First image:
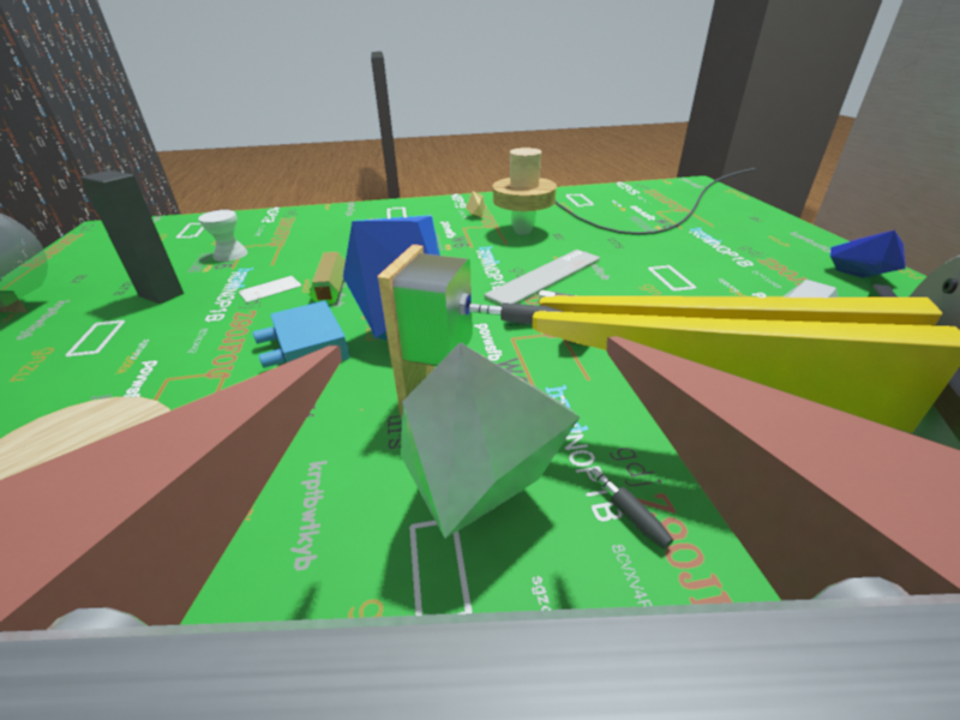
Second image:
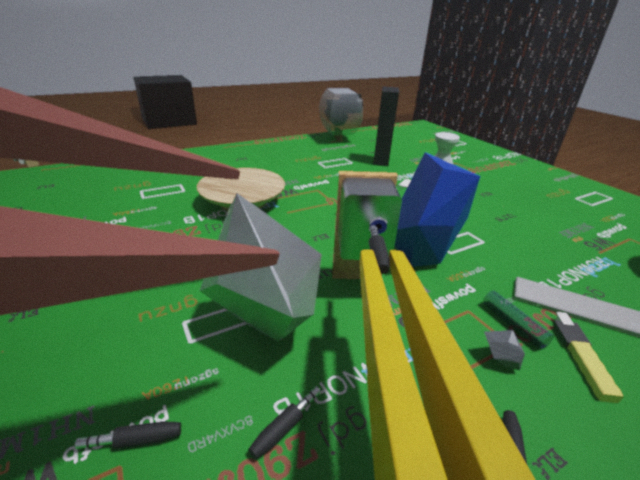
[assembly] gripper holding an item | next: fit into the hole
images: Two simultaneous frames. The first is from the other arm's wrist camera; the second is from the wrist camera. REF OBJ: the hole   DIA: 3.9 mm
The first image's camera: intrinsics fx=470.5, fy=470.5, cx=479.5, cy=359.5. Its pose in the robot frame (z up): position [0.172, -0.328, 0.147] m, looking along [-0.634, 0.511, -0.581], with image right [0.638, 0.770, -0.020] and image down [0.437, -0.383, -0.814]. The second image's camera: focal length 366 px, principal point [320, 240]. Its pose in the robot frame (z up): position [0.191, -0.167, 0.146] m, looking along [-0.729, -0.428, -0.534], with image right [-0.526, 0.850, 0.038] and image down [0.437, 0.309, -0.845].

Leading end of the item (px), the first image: [470, 308]
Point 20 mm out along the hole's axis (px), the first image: [515, 311]
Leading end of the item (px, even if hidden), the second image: [373, 228]
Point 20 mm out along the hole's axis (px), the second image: [385, 248]
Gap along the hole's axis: 2 mm
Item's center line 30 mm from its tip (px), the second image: [380, 259]
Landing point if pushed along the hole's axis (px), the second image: [372, 226]
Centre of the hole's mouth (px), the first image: [468, 304]
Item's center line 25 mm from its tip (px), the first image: [529, 314]
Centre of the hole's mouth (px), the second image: [378, 226]
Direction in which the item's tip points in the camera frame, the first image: [-0.94, -0.13, 0.31]
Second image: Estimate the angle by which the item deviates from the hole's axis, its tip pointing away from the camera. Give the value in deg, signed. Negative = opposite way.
4
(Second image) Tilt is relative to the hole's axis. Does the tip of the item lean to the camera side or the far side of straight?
It leans to the far side, by 4°.
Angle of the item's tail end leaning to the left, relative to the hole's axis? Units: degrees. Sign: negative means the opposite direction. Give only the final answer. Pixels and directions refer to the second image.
1
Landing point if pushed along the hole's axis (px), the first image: [465, 307]
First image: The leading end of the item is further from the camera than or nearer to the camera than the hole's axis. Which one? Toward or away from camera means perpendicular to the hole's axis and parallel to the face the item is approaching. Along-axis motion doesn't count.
Nearer
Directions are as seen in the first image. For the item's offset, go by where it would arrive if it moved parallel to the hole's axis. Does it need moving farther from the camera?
Yes.
